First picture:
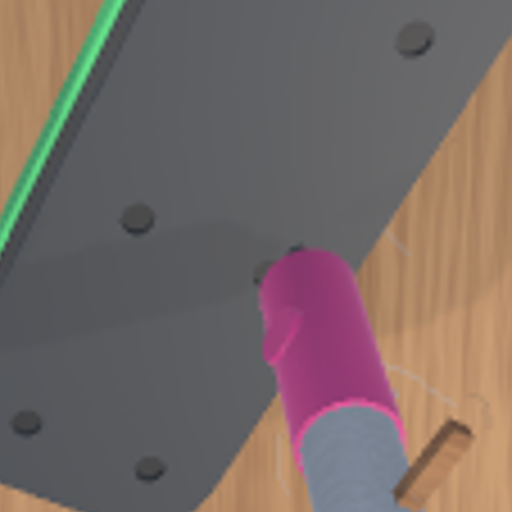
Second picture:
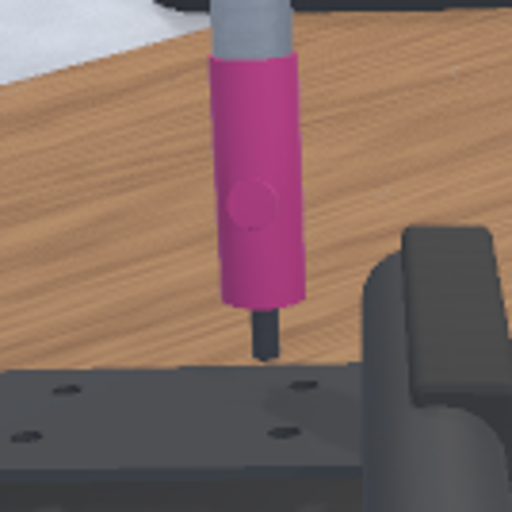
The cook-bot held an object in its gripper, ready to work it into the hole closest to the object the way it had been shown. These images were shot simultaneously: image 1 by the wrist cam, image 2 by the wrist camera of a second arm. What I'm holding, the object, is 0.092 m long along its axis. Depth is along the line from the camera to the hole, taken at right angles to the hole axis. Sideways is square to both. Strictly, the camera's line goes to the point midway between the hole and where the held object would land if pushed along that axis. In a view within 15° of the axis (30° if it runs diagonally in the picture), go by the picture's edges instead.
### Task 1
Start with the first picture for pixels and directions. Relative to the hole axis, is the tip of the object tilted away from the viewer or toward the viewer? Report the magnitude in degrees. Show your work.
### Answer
Tip at [298, 258]
50 mm back along its center line: [361, 487]
If it were straight, that would be at [377, 480]
The difference has a component of 2.2 px away from the viewer
At about 7.49 px/mm, that's 2.2 / 7.49 = 0.3 mm
Its back end leans asin(0.3 / 50) = 0° that way
=> 0 deg
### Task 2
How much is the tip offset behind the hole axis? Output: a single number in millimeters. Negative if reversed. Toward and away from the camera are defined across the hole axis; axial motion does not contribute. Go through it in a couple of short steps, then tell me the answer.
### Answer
The first picture: tip at [298, 258], hole at [269, 274]
The second picture: tip at [266, 357], hole at [304, 385]
Let g be the gap along the axis, d the offset away from the first picture's camera, and s the offset to the right in the first picture
s ≈ 4.2 mm
In the first picture it looks -0.8 mm out along the axis: 0.5 g + 0.87 d - 0.02 s = -0.8
In the second picture it looks 4.4 mm out along the axis: 0.95 g + 0.19 d + 0.23 s = 4.4
Solving: g = 4.3 mm, d = -3.3 mm
=> -3.3
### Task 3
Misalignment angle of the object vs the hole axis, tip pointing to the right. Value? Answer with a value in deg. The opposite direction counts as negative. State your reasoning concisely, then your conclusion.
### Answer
Tip at [298, 258]
50 mm back along its center line: [361, 487]
If it were straight, that would be at [377, 480]
The difference has a component of 17.7 px to the left
At about 9.74 px/mm, that's 17.7 / 9.74 = 1.8 mm
Its back end leans asin(1.8 / 50) = 2° that way, so its tip points to the right
=> 2
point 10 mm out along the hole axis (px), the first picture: [281, 311]
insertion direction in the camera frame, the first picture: [0.00, -0.60, 0.80]
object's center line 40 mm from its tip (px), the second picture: [253, 73]
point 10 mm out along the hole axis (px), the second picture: [299, 318]
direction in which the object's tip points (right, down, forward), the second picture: [0.02, 0.94, 0.34]
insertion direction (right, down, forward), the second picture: [0.05, 0.95, 0.32]
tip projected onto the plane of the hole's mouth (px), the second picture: [268, 385]
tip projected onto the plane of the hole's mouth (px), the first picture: [293, 243]
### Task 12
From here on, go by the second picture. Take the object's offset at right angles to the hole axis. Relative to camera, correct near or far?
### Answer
Near
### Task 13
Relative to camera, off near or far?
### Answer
Far
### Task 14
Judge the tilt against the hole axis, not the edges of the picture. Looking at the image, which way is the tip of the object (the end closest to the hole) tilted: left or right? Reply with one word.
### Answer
left
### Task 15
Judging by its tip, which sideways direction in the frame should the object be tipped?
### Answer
Right
